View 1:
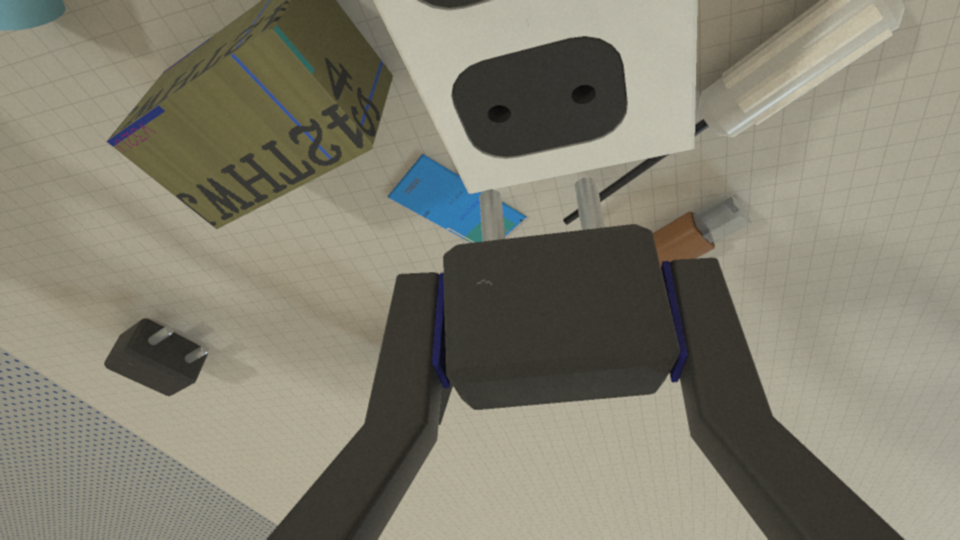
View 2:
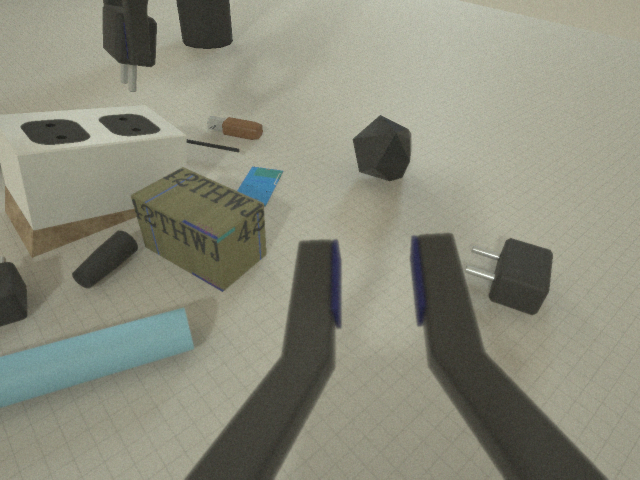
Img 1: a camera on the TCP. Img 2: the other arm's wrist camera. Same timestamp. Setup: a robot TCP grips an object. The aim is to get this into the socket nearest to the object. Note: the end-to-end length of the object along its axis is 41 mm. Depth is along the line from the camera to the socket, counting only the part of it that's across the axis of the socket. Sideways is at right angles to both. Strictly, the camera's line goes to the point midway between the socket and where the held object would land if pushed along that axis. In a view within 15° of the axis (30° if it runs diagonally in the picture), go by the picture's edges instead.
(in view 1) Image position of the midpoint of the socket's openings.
(540, 104)
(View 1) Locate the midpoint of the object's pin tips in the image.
(537, 188)
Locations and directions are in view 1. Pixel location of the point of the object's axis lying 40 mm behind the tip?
(562, 383)
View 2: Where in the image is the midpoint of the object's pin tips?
(128, 87)
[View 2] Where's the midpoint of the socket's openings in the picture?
(129, 124)
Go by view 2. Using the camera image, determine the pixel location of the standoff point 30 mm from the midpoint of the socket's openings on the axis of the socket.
(126, 75)
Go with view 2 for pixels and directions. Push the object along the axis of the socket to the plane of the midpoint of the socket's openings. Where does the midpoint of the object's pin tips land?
(130, 125)
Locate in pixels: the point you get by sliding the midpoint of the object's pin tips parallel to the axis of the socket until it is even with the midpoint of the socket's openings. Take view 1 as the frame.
(531, 105)
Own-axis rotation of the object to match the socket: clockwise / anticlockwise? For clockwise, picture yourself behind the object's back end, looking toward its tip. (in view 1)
anticlockwise
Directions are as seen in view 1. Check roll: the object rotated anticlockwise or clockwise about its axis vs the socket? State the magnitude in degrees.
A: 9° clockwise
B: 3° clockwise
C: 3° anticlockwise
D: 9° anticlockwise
A
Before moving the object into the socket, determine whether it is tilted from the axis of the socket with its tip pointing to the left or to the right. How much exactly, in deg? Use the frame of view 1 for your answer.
left, 2°
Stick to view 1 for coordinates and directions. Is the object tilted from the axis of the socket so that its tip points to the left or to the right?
left
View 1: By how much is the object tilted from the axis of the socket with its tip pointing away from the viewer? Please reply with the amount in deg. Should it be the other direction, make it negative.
-5
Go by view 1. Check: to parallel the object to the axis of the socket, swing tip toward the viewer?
no
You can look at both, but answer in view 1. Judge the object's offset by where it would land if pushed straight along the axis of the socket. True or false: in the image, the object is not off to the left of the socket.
False
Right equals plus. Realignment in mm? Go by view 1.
2 mm
